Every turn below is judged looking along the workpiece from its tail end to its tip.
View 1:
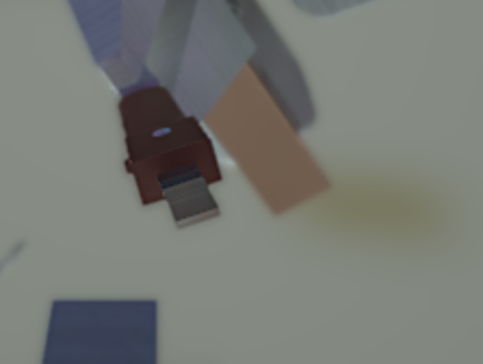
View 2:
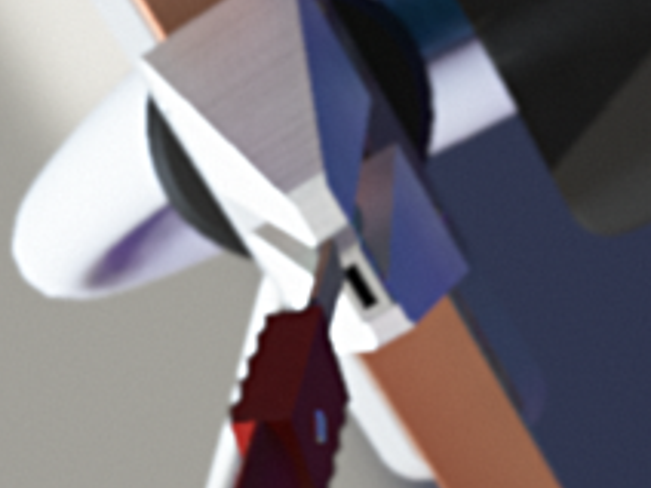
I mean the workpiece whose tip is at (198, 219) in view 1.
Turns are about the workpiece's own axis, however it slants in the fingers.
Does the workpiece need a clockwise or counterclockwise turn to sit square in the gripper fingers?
clockwise
